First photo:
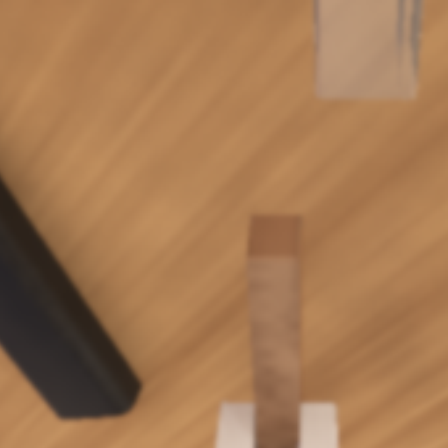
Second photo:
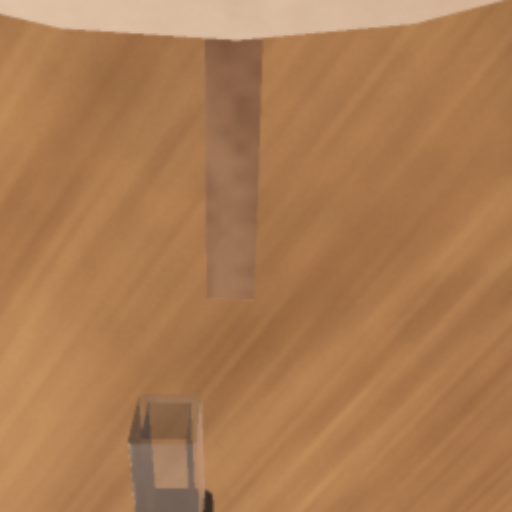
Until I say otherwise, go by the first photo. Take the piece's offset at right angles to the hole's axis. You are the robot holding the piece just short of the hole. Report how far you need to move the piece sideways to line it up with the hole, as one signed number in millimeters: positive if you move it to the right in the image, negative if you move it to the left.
+11.0 mm

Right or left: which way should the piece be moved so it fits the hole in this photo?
right

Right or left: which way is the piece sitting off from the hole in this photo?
left
